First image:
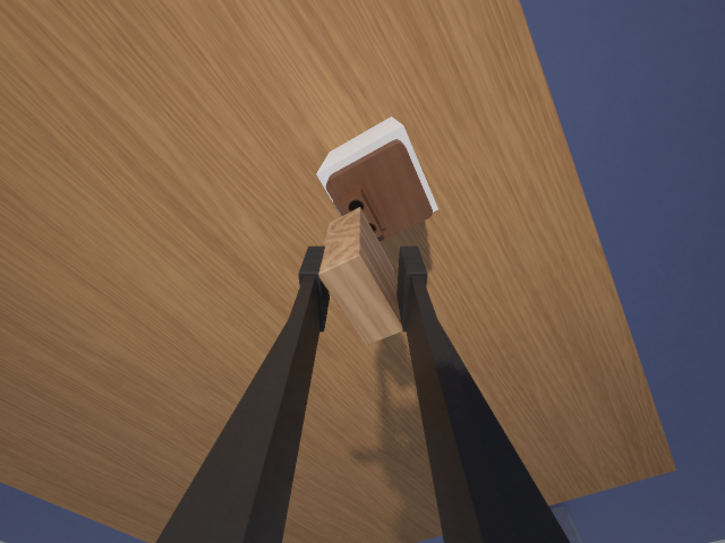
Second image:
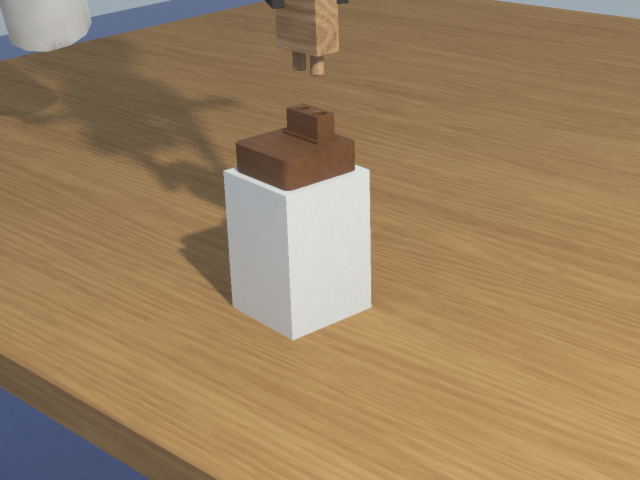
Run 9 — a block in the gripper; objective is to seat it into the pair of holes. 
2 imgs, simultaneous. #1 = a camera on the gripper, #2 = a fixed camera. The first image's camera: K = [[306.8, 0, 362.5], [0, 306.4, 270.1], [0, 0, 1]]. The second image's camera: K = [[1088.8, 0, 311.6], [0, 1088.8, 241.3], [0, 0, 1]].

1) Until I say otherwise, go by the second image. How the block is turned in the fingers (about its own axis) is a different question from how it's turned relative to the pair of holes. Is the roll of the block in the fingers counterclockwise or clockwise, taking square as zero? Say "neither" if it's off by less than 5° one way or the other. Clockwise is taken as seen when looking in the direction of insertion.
counterclockwise
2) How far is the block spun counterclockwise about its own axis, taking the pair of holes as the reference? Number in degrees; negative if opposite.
0.0
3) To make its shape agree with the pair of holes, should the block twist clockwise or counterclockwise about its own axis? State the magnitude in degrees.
0.0°
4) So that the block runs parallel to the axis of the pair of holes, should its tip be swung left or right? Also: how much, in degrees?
left, 0.2°
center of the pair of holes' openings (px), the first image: [362, 219]
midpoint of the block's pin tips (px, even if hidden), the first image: [362, 235]
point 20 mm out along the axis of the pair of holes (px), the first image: [362, 232]
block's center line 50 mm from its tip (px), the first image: [363, 285]
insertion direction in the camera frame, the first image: [0.00, -0.50, 0.87]
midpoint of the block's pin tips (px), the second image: [308, 72]
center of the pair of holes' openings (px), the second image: [309, 110]
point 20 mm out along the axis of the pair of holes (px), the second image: [308, 77]
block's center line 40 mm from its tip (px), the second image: [305, 3]
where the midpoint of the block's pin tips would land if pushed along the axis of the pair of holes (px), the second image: [309, 110]
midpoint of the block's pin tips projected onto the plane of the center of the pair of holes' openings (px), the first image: [362, 220]
